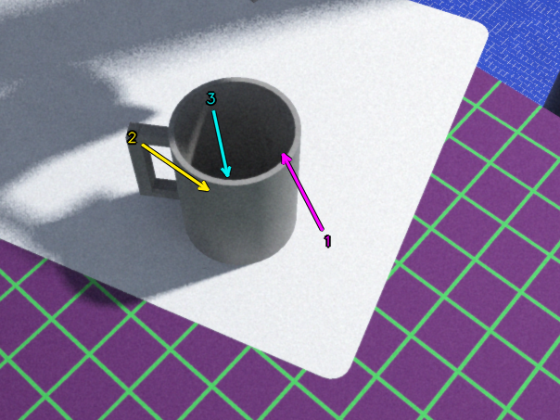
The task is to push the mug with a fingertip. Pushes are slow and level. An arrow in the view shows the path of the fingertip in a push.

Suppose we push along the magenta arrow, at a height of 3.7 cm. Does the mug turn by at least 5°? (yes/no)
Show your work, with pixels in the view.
The push goes from [322, 229] to [283, 154].
In the view, it goes mostly up.
The center of mass is at [228, 179]. Projected to the push's height, it's at [229, 185].
The push's line passes right of the center of mass.
Pushing up, right of the center of mass, turns it counterclockwise.
Answer: yes
